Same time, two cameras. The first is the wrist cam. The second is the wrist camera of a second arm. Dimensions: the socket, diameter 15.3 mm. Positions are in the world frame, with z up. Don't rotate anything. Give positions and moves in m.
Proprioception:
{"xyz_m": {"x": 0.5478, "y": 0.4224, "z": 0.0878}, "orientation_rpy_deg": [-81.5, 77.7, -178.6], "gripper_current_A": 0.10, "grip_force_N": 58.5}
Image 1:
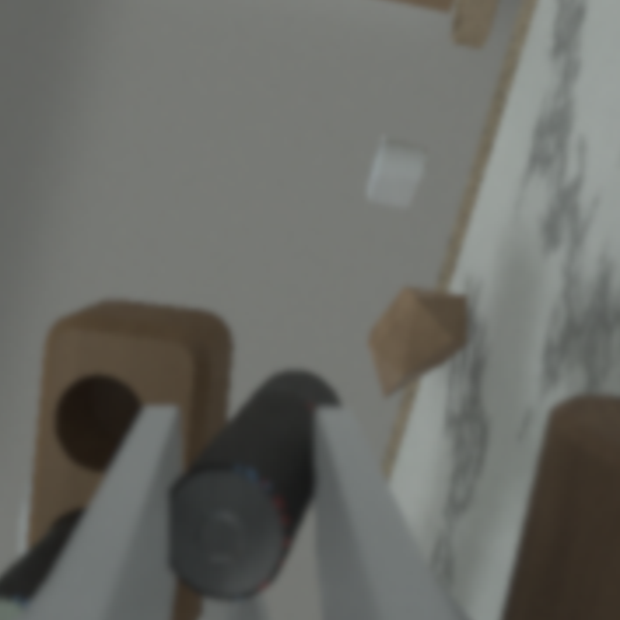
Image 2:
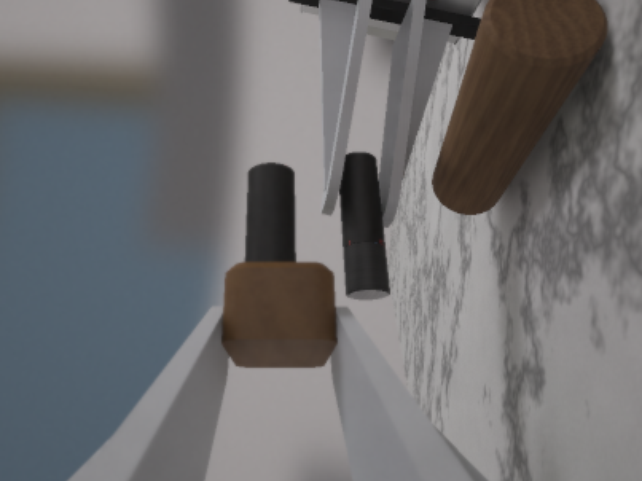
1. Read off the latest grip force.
58.5 N
